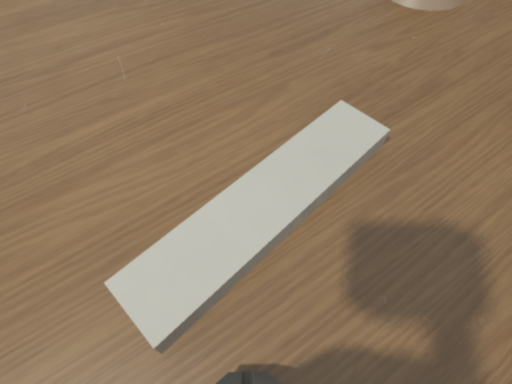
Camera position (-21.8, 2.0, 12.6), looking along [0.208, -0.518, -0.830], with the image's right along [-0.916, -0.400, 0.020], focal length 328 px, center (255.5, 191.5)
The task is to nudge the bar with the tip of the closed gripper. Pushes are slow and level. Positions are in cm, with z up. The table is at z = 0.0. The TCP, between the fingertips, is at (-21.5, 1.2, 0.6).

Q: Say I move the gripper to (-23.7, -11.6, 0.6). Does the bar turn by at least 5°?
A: No.
